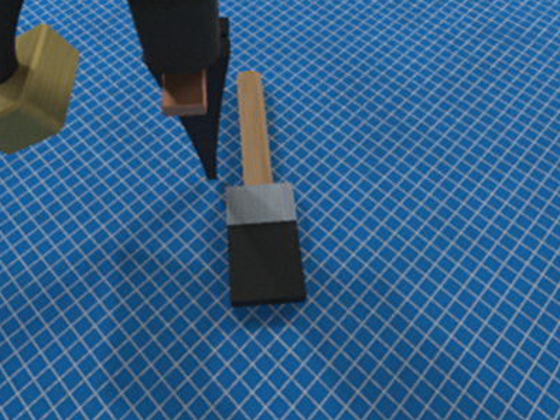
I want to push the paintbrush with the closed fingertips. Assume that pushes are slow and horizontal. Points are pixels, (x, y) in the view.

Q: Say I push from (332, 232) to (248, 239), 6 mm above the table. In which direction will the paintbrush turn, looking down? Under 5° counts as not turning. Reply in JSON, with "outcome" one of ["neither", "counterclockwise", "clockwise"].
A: {"outcome": "clockwise"}

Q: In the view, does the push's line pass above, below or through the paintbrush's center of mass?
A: Below it

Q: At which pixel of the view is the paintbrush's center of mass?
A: (258, 191)

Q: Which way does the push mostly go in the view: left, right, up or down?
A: left
